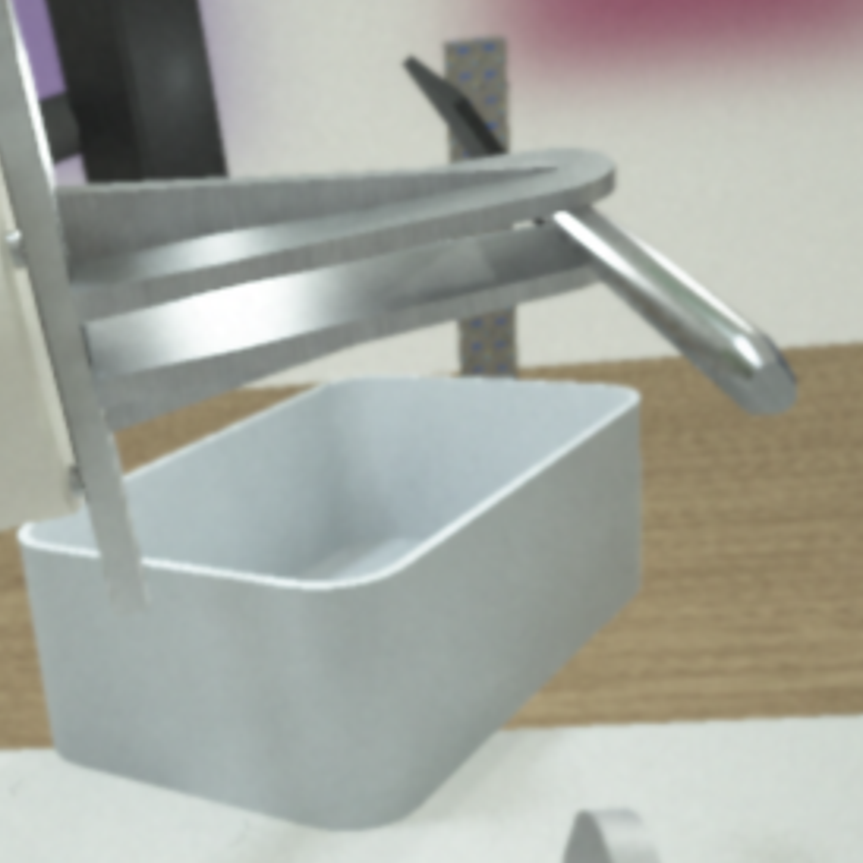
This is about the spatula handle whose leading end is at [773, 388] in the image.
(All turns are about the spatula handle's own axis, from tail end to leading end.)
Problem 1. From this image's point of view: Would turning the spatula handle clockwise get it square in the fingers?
Yes
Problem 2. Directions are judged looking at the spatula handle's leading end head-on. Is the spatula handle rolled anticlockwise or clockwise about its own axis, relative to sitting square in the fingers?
Anticlockwise
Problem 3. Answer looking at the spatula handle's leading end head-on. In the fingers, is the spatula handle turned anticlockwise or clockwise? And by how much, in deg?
Anticlockwise, 30 deg
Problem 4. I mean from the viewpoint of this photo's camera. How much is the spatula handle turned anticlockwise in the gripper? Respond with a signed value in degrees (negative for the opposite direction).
30
